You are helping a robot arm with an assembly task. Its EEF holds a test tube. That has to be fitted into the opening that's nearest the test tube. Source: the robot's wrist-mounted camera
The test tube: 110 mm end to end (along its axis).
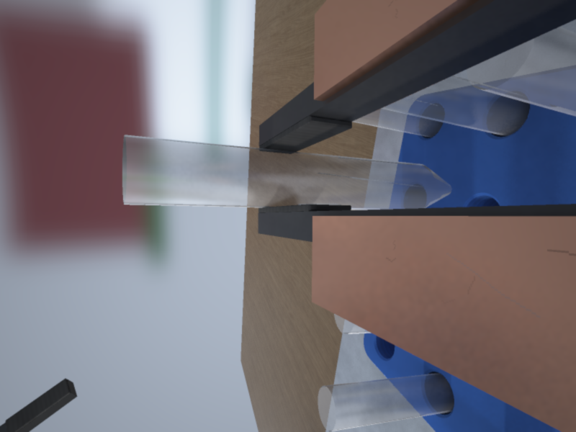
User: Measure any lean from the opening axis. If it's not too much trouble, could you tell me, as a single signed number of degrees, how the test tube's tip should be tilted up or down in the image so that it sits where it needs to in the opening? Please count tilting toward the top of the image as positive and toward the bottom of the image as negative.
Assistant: -3°

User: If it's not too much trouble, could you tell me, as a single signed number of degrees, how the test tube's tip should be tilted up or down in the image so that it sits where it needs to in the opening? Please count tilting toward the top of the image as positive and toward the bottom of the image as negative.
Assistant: -3°

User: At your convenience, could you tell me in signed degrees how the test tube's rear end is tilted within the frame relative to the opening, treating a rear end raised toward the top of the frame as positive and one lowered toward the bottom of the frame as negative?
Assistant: -3°

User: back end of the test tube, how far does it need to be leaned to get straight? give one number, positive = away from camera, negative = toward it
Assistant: +4°

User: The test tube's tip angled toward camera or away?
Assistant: away

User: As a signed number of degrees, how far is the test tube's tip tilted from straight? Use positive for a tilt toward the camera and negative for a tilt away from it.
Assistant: -4°

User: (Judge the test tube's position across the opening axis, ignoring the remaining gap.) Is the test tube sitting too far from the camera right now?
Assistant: No

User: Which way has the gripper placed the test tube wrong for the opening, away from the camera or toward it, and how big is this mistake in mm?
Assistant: Toward the camera, 10.8 mm.

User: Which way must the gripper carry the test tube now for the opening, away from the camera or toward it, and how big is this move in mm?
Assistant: Away from the camera, 10.8 mm.

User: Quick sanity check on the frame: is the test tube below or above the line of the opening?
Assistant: Above

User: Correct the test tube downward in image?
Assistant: Yes

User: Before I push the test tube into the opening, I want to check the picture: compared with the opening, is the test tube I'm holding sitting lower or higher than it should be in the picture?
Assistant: higher
